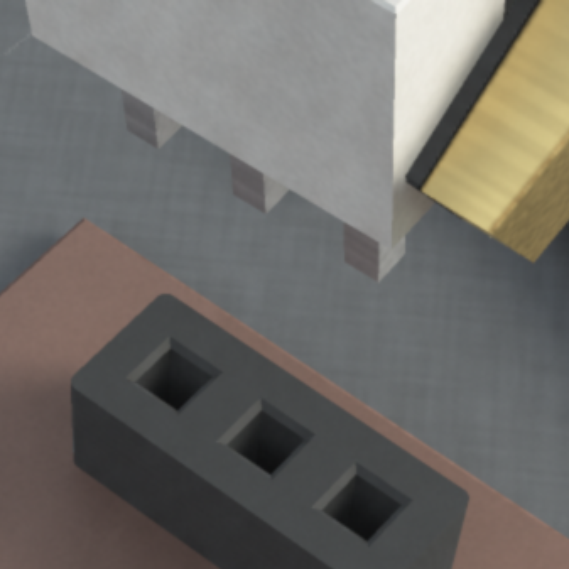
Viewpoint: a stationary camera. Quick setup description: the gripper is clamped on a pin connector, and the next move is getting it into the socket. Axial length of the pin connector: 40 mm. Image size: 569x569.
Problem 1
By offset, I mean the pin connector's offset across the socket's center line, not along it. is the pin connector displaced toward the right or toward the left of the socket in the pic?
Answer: toward the left
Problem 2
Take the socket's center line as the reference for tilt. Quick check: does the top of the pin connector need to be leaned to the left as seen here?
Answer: No.
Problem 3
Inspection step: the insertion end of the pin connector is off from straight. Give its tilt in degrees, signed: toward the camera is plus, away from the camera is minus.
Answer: -4°
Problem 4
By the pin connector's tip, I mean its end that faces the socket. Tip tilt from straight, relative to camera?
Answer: 4° away from the camera.
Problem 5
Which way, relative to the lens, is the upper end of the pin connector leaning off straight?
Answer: Toward the lens
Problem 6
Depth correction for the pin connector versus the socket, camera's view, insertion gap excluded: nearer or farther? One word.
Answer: nearer
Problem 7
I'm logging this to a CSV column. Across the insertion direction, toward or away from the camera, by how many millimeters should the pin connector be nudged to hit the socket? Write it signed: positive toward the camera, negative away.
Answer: 1.0
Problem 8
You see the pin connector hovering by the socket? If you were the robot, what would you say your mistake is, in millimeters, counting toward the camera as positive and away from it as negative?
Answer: -1.0 mm
